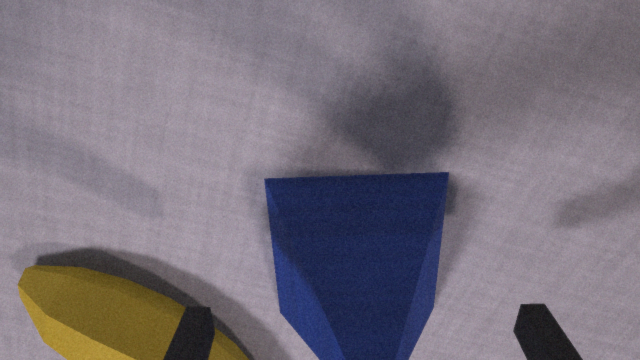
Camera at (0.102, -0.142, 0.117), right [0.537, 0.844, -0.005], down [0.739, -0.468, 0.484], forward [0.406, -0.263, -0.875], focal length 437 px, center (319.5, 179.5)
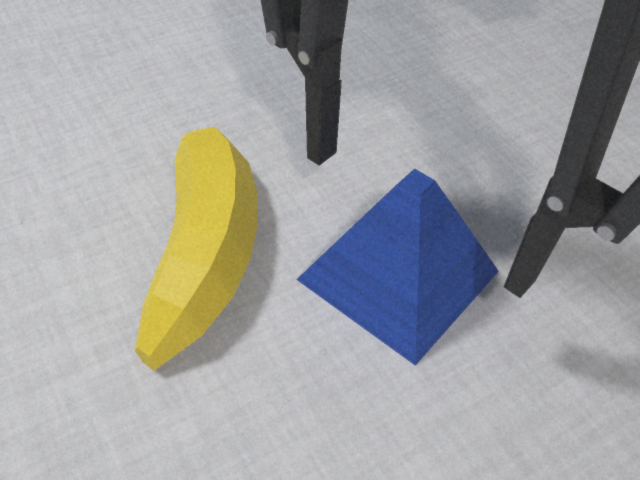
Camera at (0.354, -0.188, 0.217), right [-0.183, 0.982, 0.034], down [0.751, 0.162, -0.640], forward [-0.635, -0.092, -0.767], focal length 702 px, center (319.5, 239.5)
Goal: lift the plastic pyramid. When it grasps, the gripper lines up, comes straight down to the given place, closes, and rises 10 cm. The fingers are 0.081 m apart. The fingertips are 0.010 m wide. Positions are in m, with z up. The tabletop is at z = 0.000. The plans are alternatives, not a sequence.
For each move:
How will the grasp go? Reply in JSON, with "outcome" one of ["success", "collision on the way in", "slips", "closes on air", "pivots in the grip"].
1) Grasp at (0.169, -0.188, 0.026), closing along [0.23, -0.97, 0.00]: {"outcome": "slips"}
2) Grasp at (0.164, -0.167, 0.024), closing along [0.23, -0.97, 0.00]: {"outcome": "slips"}
